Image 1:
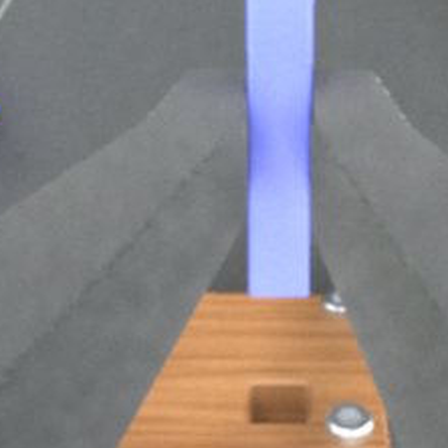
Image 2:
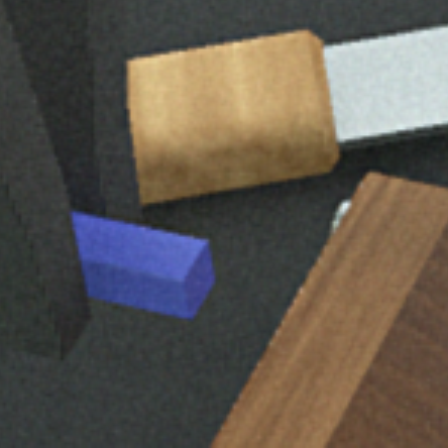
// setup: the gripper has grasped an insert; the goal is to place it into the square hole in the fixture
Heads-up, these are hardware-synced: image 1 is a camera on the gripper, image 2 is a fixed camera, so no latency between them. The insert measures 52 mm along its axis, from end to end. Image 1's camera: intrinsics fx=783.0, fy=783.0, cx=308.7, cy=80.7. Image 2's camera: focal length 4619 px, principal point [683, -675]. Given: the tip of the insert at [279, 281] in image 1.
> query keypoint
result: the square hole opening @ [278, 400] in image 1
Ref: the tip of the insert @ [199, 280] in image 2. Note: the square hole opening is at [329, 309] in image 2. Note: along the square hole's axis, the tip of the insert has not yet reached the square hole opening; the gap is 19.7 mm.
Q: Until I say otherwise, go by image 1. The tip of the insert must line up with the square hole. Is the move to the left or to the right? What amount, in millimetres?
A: 0 mm
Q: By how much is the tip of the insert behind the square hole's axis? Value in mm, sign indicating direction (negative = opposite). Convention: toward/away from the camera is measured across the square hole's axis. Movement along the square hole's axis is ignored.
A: 0
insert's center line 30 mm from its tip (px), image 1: [280, 75]
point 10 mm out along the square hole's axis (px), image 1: [279, 341]
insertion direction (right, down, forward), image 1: [-0.02, 0.96, 0.27]
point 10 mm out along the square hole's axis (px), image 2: [263, 294]
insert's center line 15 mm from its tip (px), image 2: [101, 258]
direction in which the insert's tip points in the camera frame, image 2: [0.94, 0.14, -0.32]
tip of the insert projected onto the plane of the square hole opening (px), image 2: [329, 309]
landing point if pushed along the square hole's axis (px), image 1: [278, 400]
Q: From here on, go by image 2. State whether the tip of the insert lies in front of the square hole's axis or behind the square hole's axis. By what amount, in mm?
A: 0 mm
